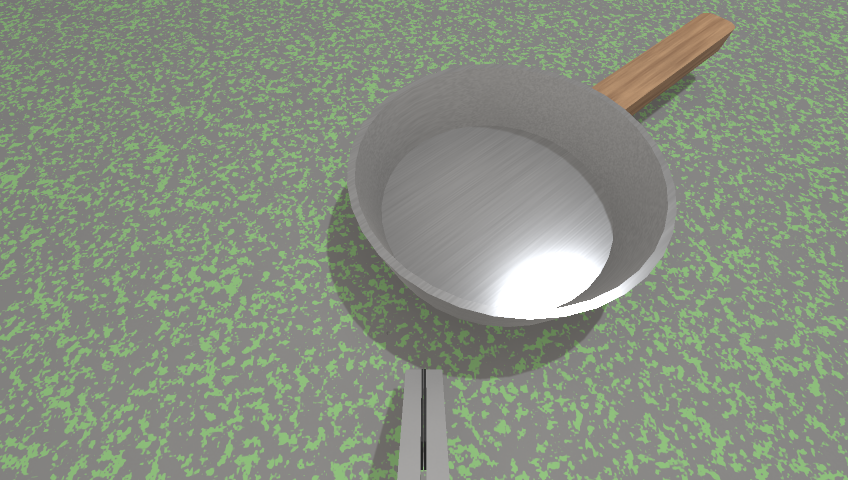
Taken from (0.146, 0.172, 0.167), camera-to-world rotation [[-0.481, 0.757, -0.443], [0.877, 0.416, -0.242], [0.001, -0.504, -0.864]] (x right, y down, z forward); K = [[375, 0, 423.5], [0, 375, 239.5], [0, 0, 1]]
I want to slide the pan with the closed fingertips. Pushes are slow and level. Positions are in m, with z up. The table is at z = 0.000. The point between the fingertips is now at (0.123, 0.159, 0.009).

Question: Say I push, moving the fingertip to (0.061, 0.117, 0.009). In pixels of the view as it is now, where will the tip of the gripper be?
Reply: (409, 225)

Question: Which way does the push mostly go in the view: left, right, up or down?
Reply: up

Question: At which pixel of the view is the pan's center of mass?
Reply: (512, 186)

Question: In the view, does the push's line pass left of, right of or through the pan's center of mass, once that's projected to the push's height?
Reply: Left of it

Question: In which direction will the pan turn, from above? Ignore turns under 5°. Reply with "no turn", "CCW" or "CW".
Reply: CW

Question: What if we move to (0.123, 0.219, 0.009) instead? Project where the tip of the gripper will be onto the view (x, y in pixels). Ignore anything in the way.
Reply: (570, 466)

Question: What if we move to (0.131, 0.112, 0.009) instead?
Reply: (316, 343)
